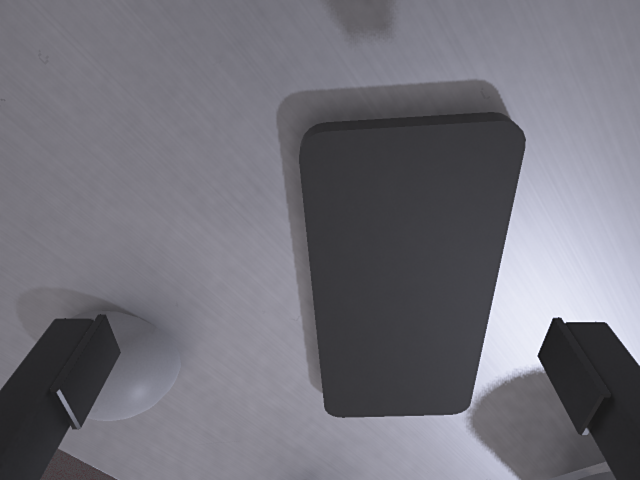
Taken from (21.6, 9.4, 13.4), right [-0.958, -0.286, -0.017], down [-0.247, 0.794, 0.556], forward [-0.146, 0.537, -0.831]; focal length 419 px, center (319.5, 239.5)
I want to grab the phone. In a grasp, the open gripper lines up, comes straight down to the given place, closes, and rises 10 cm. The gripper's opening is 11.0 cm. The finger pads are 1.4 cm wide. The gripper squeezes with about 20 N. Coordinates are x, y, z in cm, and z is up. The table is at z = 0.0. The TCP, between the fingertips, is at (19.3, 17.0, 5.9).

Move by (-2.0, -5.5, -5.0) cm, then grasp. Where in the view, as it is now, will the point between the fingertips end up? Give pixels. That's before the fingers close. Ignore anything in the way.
(448, 96)

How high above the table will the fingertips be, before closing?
0.8 cm

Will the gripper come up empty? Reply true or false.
true

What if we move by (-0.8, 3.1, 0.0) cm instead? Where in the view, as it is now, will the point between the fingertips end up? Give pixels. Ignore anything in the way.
(320, 410)

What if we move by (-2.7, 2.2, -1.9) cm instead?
(385, 354)

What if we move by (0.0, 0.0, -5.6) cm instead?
(327, 220)
